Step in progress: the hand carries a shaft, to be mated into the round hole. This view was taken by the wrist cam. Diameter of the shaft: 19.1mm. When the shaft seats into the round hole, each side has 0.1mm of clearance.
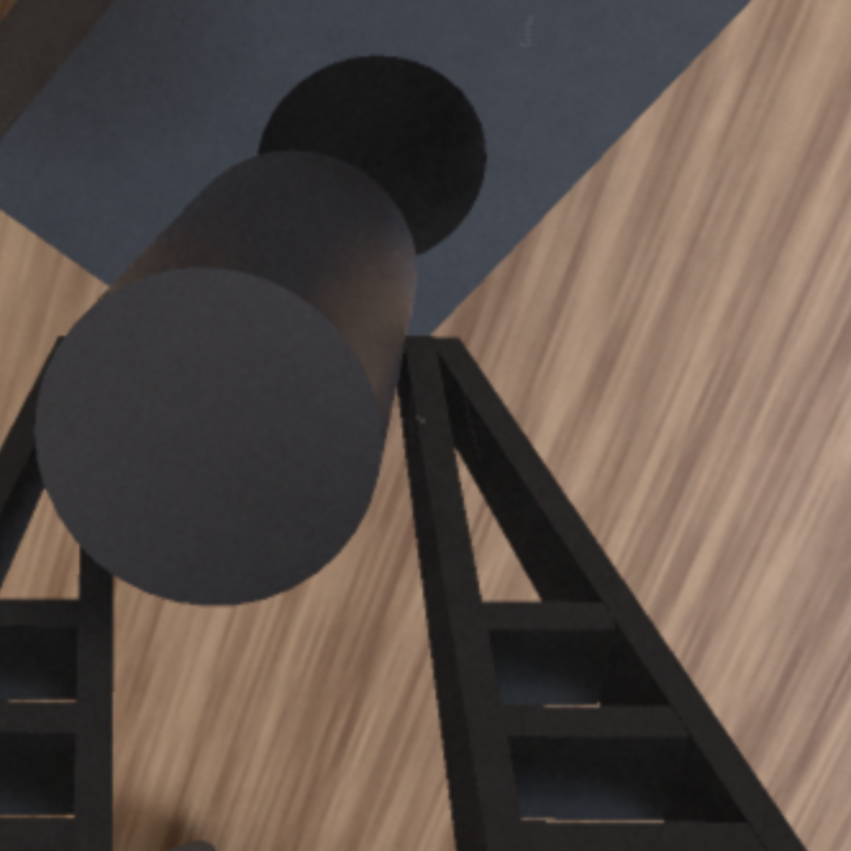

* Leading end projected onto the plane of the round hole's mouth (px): [278, 189]
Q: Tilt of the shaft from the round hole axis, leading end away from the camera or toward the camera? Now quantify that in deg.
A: 17.0 degrees away
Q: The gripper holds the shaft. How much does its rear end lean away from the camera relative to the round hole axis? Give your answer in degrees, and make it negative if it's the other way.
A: -17.0
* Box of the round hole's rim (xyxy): [256, 55, 486, 267]
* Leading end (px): [293, 271]
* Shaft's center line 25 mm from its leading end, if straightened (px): [321, 432]
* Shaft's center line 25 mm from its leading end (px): [258, 339]
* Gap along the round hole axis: 16.2 mm
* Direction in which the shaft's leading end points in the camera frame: [0.19, -0.17, 0.97]
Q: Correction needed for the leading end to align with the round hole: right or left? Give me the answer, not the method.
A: Right
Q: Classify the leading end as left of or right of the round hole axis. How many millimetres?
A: 8.1 mm left
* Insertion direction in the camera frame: [0.02, -0.42, 0.91]
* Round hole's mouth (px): [371, 163]
